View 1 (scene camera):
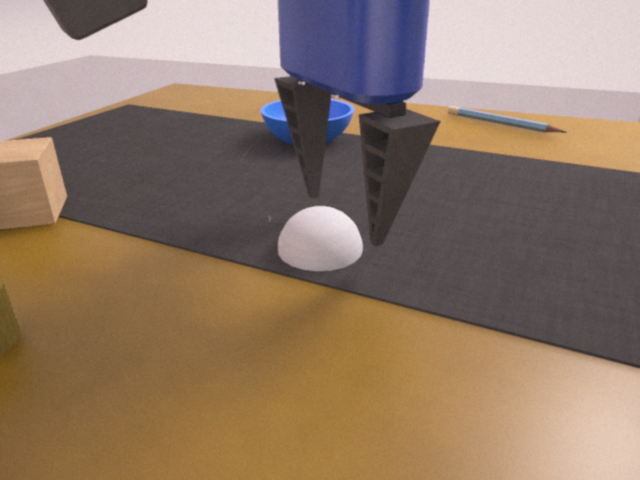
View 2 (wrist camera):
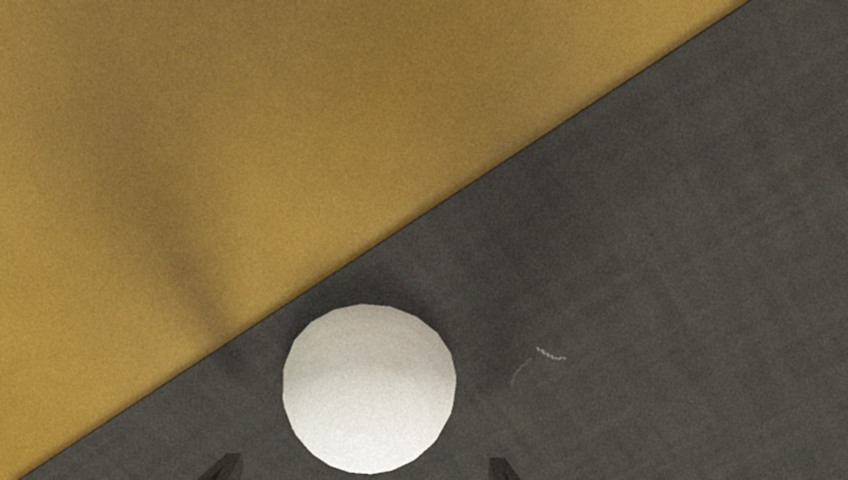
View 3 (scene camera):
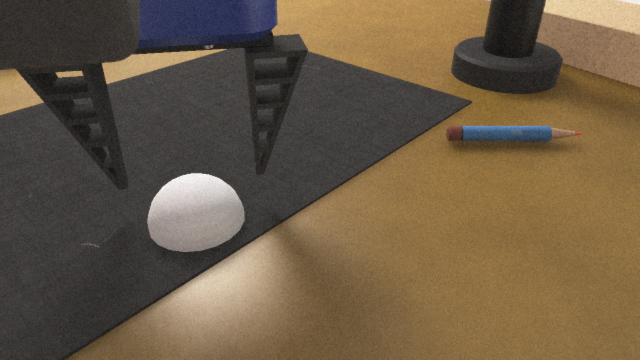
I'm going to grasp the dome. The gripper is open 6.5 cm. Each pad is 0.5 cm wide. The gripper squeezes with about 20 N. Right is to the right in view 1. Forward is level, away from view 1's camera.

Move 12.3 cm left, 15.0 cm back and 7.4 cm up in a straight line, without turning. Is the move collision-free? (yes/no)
yes
